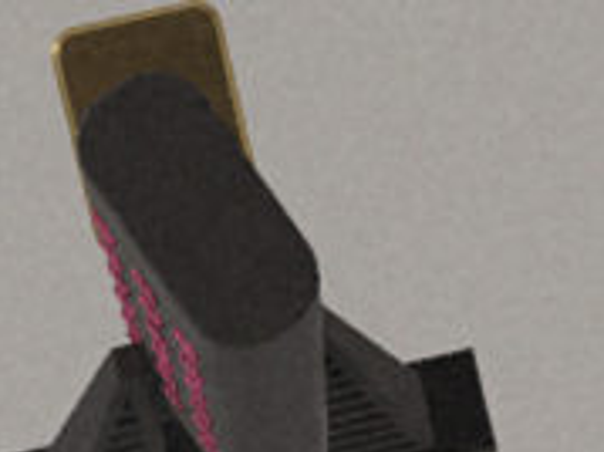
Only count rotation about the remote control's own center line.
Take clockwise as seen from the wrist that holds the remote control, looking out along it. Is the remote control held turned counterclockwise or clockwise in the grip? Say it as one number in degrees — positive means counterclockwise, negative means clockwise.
-22

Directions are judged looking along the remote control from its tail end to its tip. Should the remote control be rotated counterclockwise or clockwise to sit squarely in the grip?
Counterclockwise
